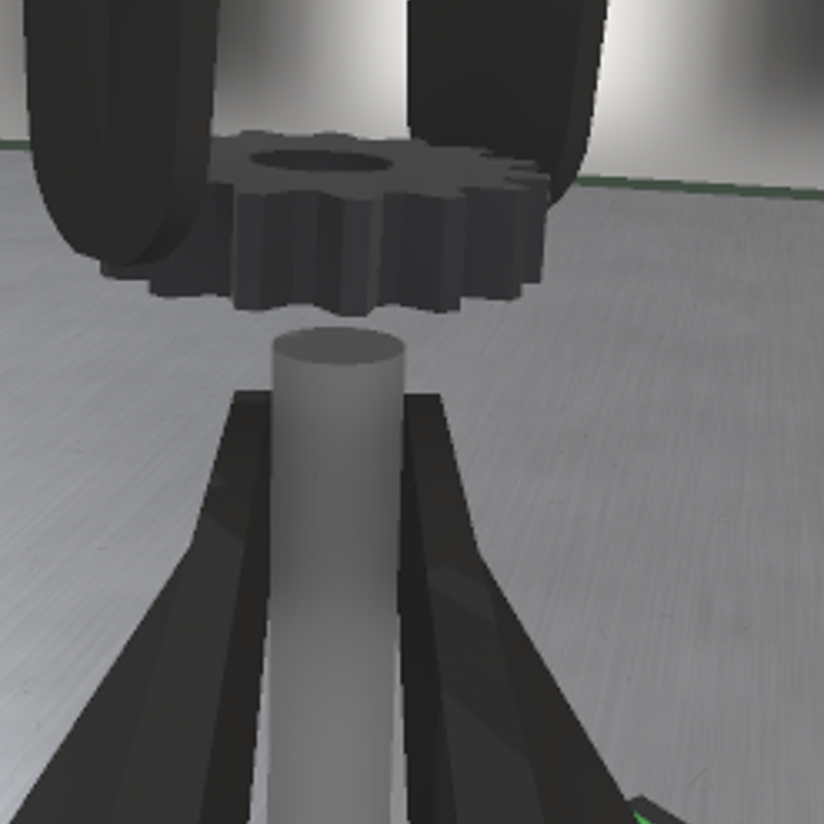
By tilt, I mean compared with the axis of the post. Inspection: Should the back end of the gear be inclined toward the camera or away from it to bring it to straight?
The back end should be inclined 2° toward the camera.

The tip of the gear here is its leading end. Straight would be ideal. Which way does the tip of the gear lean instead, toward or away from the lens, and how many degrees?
Toward the lens, 2°

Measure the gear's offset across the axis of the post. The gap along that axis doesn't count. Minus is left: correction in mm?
1.9 mm

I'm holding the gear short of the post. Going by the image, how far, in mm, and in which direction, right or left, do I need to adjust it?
1.9 mm, right
